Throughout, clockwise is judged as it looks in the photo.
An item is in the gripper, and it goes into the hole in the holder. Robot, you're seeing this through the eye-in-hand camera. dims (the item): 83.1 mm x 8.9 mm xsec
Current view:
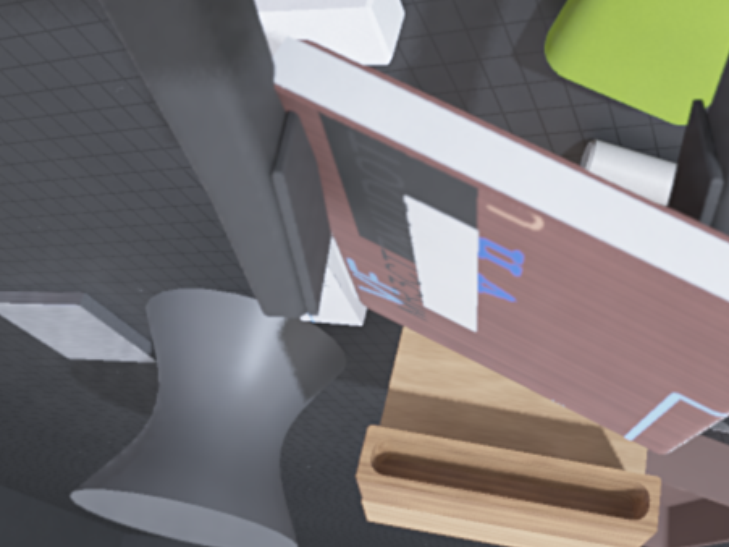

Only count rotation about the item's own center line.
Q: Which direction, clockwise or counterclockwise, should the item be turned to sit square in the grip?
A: counterclockwise
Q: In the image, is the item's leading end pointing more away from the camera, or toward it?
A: away
